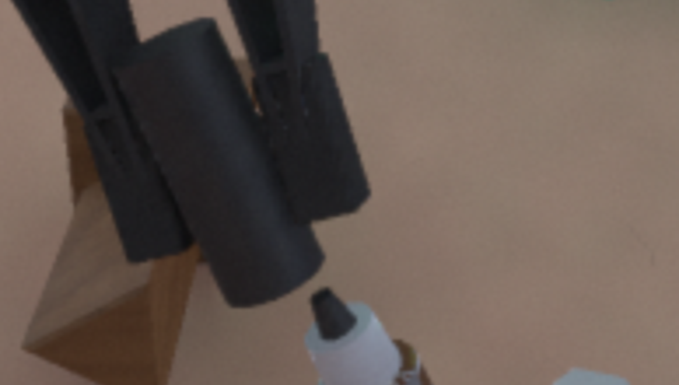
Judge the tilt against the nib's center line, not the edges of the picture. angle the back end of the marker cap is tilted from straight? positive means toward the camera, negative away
-9°
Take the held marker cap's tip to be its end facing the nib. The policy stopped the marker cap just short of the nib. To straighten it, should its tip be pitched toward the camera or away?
Its tip should be pitched away from the camera.
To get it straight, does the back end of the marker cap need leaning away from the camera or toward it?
Toward the camera
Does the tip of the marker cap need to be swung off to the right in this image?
Yes.
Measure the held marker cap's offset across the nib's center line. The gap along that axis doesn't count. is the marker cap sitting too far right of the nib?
no
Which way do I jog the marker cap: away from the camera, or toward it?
toward
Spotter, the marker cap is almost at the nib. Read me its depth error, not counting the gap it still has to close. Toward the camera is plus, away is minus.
-5 mm
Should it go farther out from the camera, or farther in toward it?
Farther in toward the camera, 5 mm.
